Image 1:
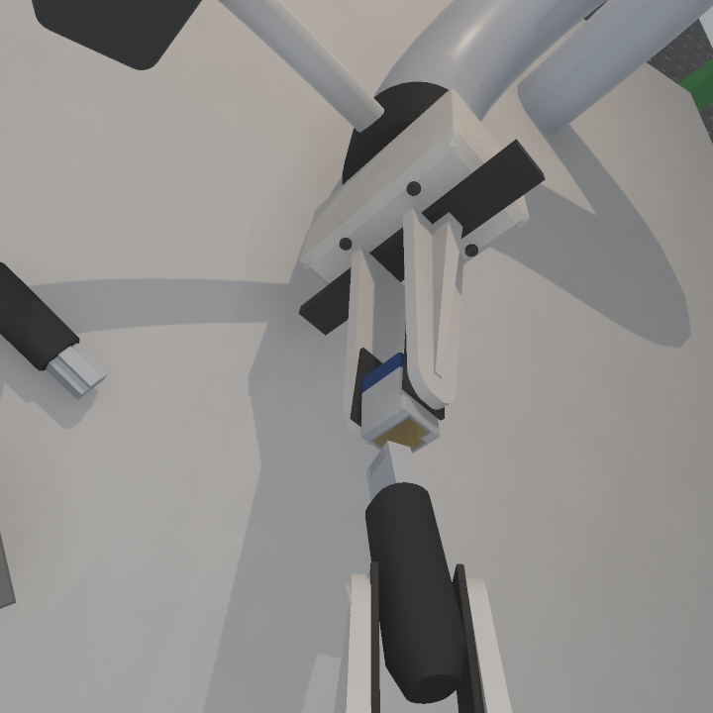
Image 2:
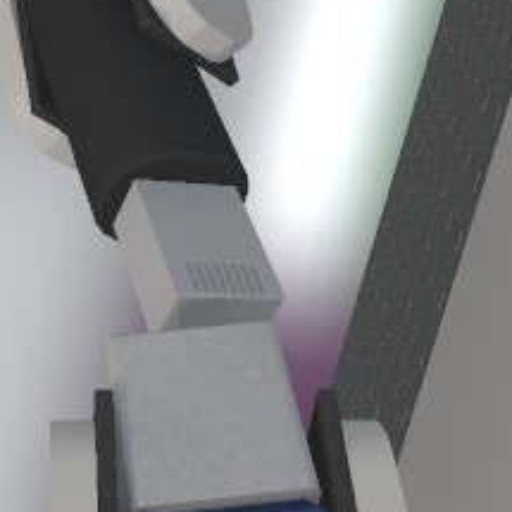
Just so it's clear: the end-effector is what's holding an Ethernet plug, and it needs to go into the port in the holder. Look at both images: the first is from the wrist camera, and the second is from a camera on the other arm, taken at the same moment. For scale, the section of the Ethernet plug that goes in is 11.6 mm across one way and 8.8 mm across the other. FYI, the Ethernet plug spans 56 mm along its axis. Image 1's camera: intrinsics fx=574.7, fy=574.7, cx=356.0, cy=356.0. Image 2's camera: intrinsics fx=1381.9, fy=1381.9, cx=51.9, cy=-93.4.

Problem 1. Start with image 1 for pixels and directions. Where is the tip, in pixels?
(387, 458)
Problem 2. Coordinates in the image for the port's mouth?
(400, 436)
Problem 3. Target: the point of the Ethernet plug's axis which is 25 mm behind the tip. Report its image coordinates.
(404, 541)
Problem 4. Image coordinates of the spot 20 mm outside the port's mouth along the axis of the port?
(404, 499)
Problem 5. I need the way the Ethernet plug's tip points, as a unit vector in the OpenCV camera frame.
[-0.10, -0.59, 0.80]
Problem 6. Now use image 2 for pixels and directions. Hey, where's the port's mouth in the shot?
(184, 372)
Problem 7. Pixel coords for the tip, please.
(219, 320)
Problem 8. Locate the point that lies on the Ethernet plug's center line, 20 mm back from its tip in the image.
(160, 169)
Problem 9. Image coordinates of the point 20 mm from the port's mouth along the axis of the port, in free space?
(148, 201)
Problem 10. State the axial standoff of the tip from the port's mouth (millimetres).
5.0
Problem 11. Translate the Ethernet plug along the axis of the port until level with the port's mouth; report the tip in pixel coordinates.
(231, 366)
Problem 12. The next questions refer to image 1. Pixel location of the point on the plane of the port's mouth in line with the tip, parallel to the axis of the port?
(387, 443)
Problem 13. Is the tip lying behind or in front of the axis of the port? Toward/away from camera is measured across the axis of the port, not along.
Behind
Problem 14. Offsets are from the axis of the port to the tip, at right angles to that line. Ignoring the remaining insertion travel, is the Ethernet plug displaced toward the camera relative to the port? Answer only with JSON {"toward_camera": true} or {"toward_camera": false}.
{"toward_camera": false}
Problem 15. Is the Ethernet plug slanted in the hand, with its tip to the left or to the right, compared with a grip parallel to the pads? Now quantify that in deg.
7° left
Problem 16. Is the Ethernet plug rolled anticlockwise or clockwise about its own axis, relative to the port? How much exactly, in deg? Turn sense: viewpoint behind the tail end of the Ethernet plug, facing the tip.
19° anticlockwise
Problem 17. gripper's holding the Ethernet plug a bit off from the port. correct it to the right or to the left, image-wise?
to the right
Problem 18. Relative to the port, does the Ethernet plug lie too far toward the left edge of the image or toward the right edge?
It lies too far toward the left edge.
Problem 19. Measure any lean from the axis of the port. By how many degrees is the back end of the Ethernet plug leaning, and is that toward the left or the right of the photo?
7°, toward the right.
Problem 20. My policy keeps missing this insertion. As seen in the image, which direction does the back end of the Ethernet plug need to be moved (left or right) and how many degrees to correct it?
Left, 7 degrees
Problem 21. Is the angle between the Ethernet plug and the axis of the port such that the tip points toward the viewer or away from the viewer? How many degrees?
1° away
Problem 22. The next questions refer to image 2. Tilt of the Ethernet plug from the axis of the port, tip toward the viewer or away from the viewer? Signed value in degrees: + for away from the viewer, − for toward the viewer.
-2
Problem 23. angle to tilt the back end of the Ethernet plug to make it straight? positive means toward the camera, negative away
+2°
